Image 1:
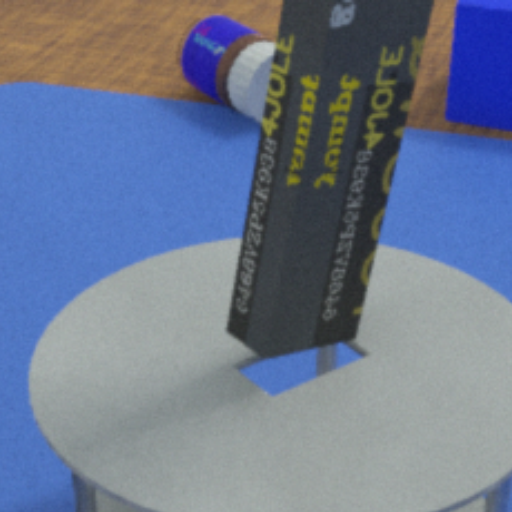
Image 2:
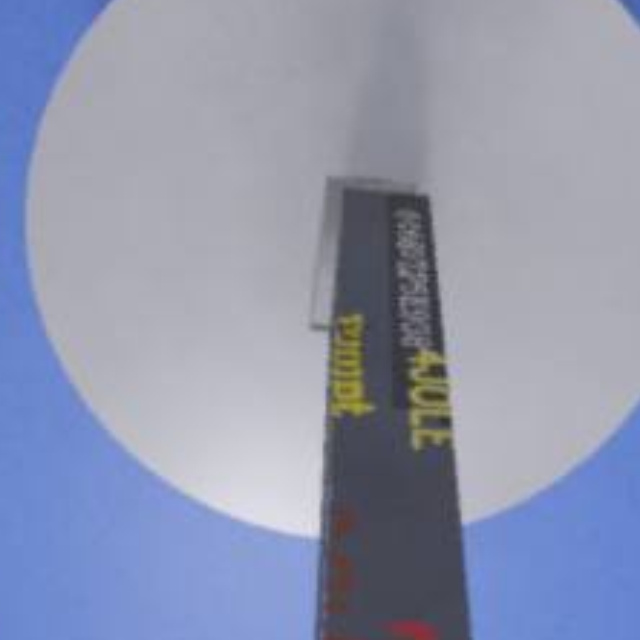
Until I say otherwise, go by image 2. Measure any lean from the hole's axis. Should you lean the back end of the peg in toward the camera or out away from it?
toward
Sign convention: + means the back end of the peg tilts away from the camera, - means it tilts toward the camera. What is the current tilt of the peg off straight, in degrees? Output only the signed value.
+11
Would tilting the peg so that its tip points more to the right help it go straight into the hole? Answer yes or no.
no
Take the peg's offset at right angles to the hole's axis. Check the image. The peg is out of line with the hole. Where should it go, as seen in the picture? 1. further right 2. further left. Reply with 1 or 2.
2
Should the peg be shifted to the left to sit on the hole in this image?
Yes
